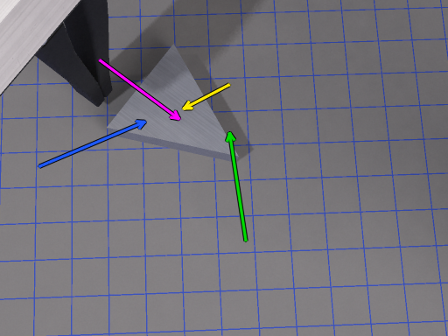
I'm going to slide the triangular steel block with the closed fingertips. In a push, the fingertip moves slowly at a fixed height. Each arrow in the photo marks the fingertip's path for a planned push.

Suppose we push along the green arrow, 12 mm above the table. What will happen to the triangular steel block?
It slides, and turns counterclockwise by about 25° (seen from above).
